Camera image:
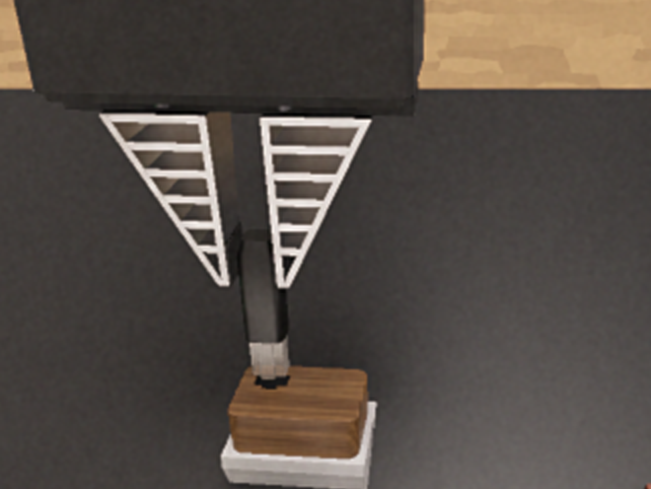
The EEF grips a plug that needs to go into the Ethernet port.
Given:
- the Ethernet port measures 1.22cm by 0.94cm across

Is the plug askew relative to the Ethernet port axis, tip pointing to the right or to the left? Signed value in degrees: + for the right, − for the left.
0

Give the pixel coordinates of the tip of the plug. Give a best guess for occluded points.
[271, 371]

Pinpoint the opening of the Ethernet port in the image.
[272, 380]

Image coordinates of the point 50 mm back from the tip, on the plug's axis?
[259, 241]

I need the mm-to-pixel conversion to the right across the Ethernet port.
2.8

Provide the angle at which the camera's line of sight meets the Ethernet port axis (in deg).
57°

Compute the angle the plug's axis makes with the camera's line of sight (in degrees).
58°

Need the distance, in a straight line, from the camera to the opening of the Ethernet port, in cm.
30.0 cm

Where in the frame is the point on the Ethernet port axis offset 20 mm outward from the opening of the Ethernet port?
[267, 332]

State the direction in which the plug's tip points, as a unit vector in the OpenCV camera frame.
[0.01, 0.86, 0.52]

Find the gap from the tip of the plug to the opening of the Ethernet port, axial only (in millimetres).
4 mm

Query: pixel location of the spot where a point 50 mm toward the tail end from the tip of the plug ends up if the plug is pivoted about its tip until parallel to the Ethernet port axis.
[259, 241]

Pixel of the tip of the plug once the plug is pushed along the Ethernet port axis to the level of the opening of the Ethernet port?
[272, 380]

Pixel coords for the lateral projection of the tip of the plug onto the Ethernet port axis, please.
[271, 371]
